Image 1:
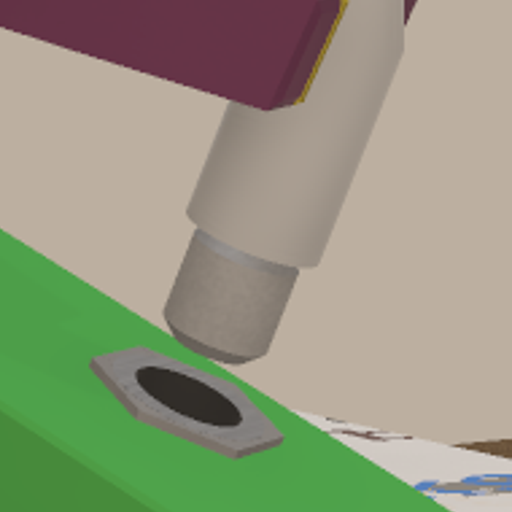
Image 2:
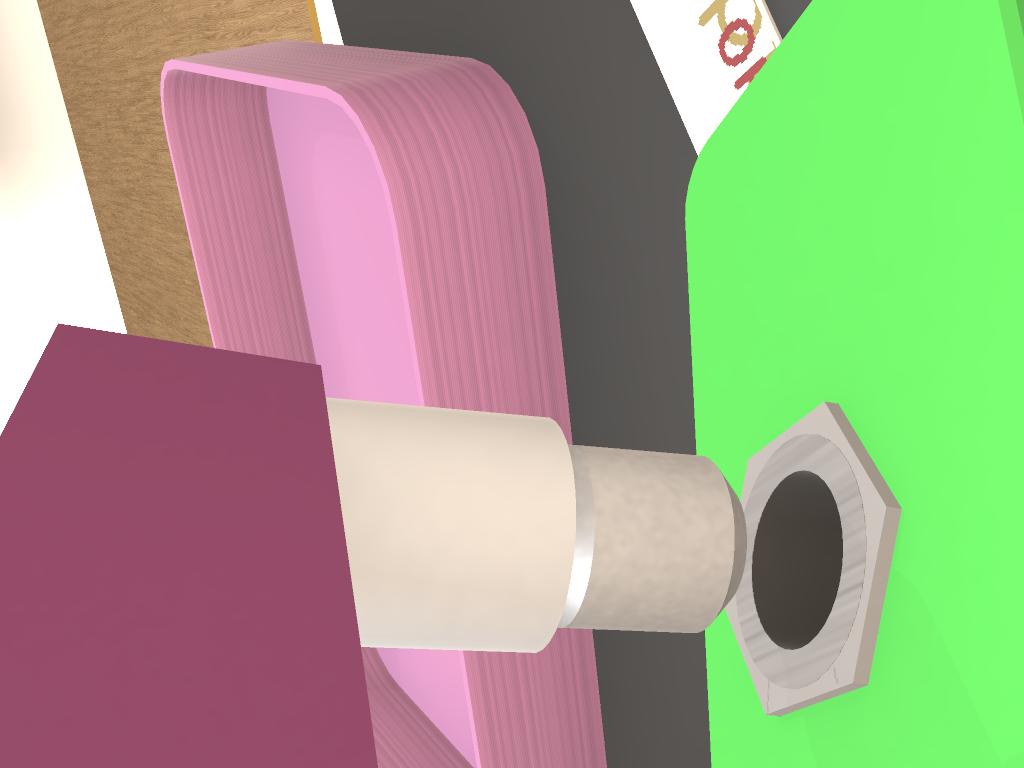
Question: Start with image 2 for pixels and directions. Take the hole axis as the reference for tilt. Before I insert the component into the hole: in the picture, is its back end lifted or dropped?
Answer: Dropped
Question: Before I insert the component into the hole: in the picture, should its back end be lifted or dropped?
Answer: Lifted
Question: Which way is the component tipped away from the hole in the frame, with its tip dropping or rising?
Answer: rising
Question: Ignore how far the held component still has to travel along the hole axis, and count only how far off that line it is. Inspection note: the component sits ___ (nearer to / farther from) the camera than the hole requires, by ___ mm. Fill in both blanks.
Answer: Nearer to, 0.7 mm
